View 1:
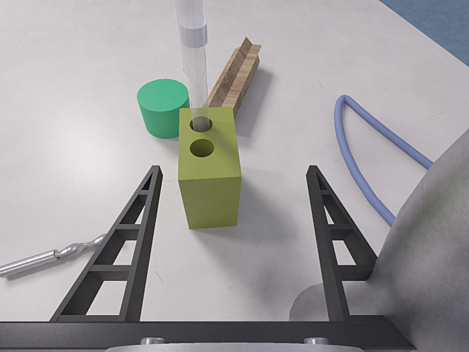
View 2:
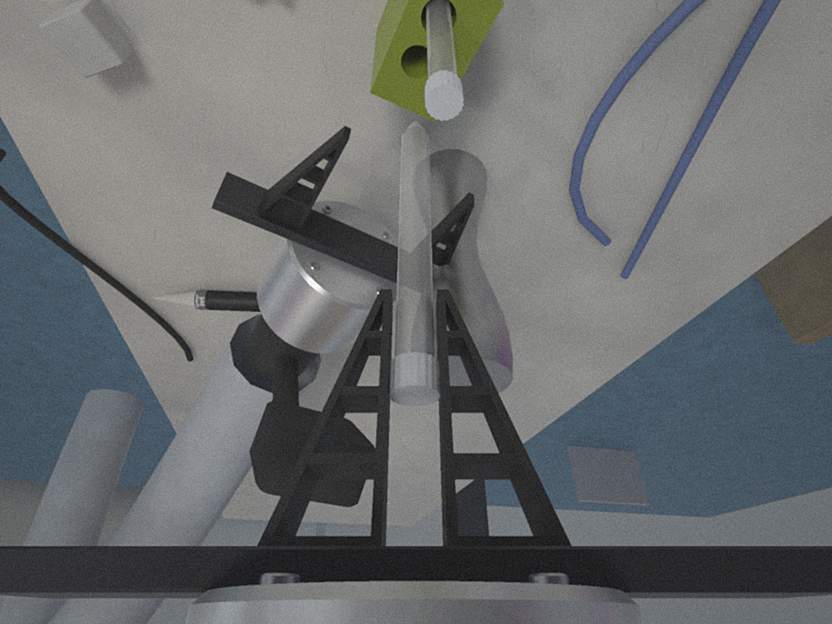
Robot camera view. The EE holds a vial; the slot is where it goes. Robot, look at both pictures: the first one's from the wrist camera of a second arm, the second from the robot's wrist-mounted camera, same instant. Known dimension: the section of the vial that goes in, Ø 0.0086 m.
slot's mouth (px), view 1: (202, 147)
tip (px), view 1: (196, 85)
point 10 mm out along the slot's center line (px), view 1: (200, 133)
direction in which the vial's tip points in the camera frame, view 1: [-0.04, 0.58, 0.82]
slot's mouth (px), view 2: (417, 62)
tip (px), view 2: (415, 124)
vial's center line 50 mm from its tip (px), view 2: (414, 234)
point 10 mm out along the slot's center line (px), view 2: (417, 76)
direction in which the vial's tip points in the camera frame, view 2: [0.00, -0.82, 0.57]
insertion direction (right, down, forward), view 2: [0.00, -0.82, 0.57]
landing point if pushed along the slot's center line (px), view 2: (415, 64)
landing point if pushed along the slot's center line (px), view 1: (201, 149)
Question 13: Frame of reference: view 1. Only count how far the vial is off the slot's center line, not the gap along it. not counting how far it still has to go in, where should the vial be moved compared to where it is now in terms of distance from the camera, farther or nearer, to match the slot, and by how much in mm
farther, 1.2 mm
